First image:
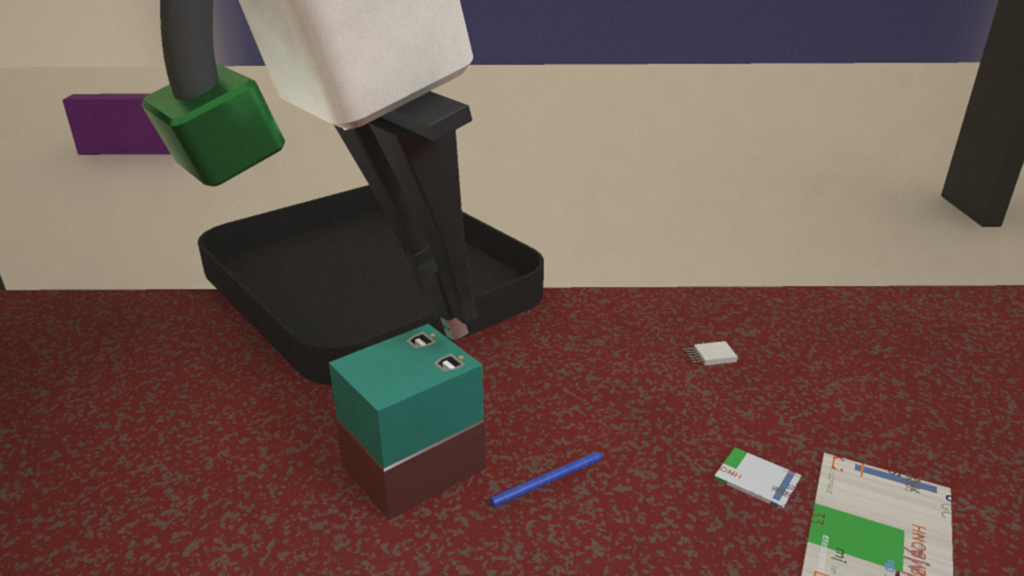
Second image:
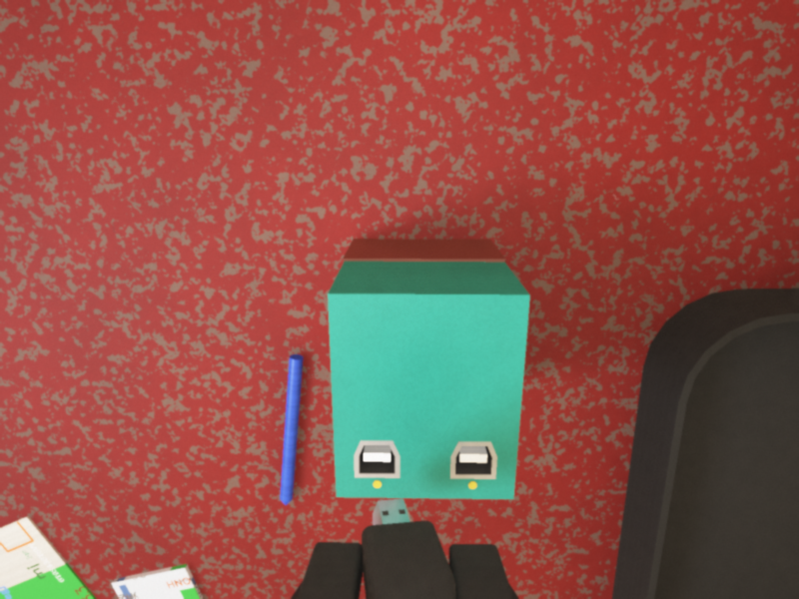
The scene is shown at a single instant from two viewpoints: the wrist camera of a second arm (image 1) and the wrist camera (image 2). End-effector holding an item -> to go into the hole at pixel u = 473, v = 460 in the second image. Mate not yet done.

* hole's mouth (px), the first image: (420, 340)
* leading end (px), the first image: (457, 334)
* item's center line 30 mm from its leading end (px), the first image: (437, 275)
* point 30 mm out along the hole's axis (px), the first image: (416, 282)
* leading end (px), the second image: (390, 514)
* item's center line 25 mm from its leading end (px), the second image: (408, 589)
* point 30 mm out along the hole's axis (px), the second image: (493, 559)
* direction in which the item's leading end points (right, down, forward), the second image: [-0.14, -0.12, 0.98]
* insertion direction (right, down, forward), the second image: [0.02, -0.30, 0.95]
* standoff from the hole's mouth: 10.0 mm
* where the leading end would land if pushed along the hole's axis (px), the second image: (391, 485)
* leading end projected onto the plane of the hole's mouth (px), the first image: (457, 353)
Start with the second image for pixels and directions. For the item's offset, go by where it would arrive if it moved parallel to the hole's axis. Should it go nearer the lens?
Yes
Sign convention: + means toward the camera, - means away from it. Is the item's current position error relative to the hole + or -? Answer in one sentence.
The error is -.
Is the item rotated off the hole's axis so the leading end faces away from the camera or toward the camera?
away
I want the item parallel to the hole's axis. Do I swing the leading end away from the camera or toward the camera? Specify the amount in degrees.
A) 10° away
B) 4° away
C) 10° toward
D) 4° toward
C
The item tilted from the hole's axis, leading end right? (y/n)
no
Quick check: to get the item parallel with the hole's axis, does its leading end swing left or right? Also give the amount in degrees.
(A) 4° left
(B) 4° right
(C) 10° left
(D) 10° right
D
